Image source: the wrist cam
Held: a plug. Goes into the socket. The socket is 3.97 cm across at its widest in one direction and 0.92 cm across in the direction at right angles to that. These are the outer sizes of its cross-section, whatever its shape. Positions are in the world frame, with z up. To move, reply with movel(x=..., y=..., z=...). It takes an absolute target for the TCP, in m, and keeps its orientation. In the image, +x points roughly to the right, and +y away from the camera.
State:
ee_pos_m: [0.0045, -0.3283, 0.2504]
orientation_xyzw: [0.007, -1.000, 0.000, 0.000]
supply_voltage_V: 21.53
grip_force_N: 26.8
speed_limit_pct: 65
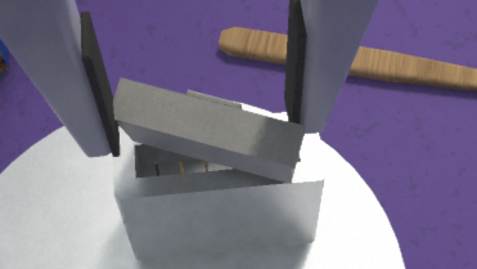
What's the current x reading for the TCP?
0.0045
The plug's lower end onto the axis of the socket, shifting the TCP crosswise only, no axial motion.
movel(x=0.0045, y=-0.3283, z=0.2504)
